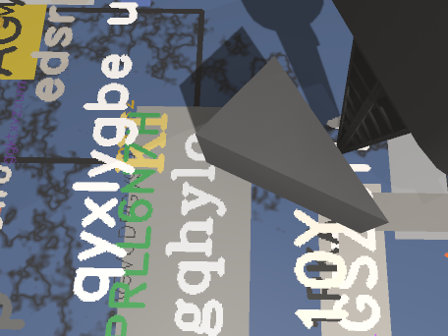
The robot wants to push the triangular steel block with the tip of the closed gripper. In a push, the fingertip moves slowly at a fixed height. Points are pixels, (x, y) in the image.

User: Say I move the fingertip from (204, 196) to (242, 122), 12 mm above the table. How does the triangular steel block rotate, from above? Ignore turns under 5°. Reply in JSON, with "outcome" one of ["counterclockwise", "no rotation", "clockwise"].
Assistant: {"outcome": "clockwise"}
